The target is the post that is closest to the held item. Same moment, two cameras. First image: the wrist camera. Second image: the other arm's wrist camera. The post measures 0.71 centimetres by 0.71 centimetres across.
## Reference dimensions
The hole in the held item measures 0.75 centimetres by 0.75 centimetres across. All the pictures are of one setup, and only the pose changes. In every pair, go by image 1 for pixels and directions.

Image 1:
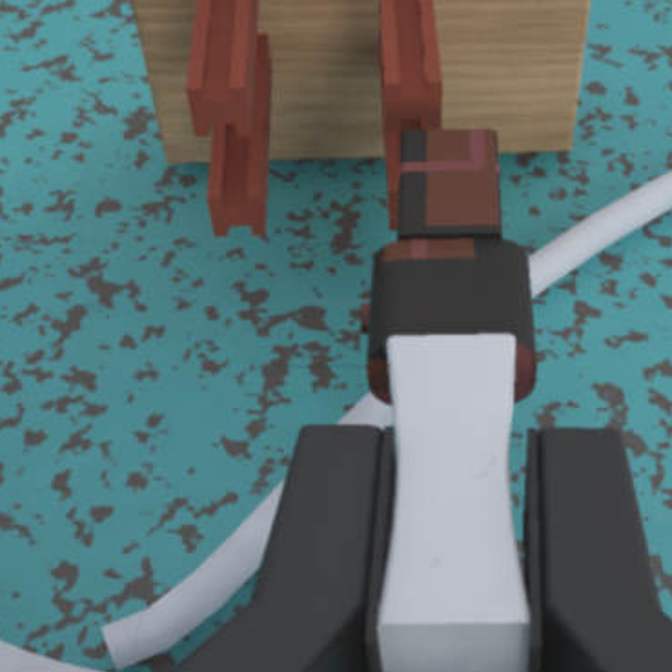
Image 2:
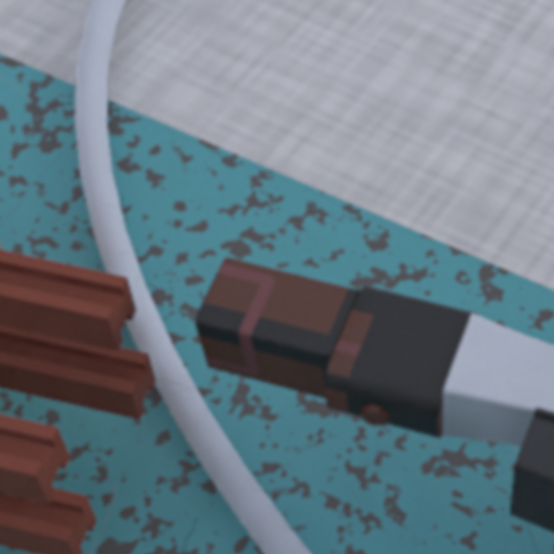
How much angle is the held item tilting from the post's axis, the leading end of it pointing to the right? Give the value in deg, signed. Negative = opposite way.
4
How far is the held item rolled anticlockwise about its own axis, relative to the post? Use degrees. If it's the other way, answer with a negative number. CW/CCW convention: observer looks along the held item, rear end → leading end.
2
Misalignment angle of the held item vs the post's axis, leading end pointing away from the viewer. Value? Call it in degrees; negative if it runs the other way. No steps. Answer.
2
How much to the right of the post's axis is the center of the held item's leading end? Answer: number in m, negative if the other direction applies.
0.0036
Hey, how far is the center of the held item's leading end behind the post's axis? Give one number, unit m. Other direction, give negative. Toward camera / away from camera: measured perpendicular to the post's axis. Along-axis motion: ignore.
0.0006
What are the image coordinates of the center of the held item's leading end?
[449, 167]
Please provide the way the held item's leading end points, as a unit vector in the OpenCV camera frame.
[0.00, -0.76, 0.64]

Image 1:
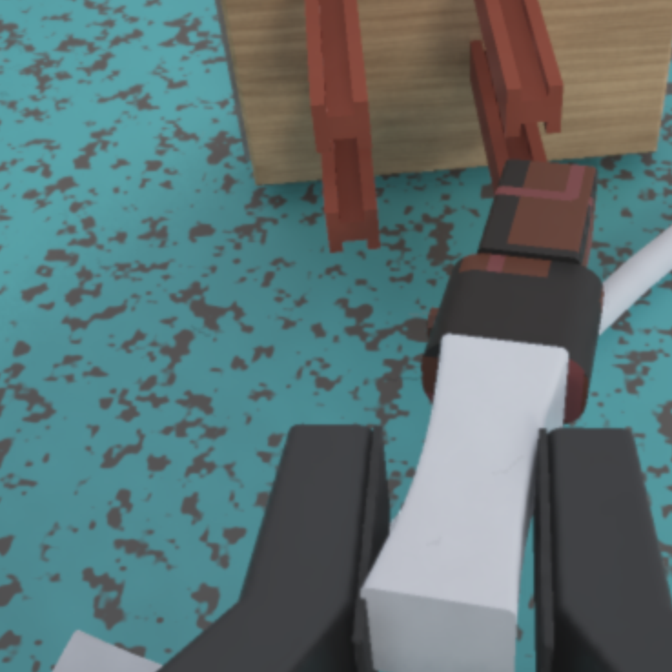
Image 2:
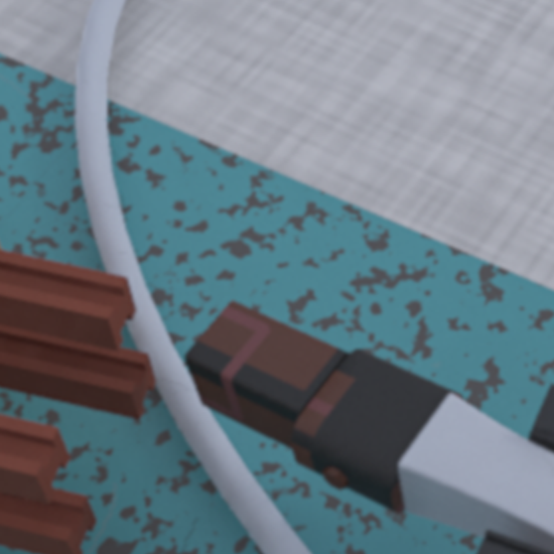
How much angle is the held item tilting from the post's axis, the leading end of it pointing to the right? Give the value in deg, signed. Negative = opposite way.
15
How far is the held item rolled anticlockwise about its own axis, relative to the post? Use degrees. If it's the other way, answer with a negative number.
0
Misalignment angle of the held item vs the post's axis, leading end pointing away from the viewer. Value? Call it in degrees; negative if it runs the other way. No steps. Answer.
11
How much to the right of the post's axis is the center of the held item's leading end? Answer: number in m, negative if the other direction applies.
-0.0010
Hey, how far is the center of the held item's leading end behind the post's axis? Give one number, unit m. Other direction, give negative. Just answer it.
0.0041
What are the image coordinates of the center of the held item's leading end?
[549, 201]
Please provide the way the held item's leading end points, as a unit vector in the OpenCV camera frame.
[0.20, -0.68, 0.70]

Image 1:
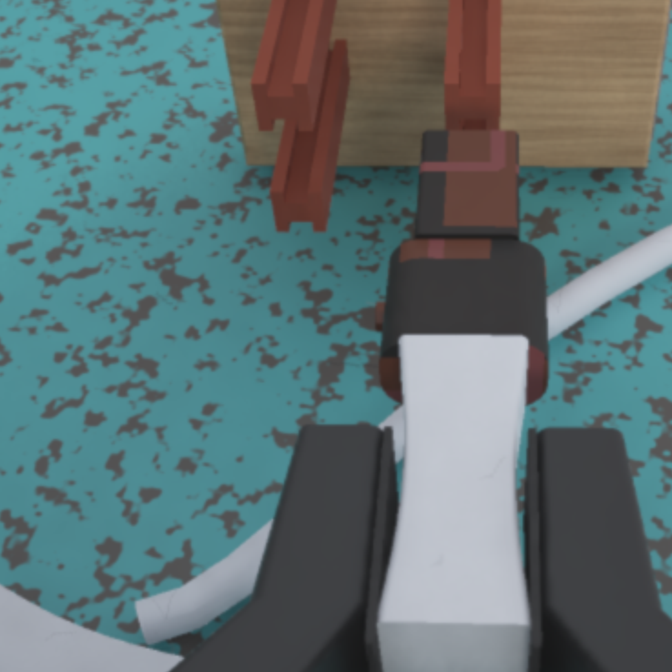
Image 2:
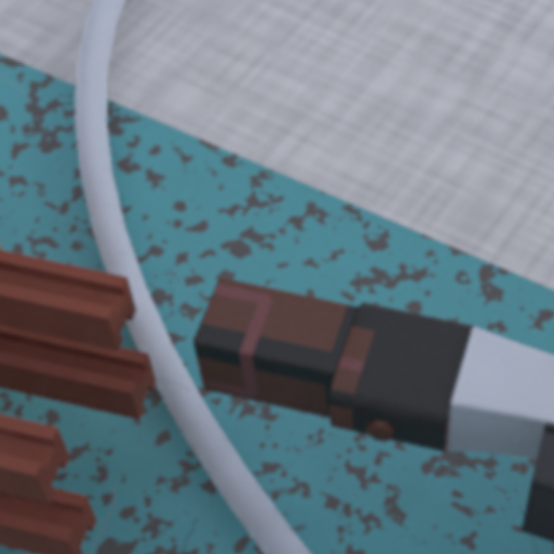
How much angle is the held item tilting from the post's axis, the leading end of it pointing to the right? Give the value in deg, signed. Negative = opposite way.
0
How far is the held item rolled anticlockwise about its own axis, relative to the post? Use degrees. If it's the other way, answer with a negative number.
0
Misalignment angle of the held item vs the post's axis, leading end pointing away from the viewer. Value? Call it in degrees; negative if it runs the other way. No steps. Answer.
0
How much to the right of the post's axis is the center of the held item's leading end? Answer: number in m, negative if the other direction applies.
0.0000
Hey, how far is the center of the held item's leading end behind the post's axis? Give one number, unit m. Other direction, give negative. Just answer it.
0.0000
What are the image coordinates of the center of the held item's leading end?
[470, 167]
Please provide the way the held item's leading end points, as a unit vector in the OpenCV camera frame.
[0.04, -0.76, 0.65]
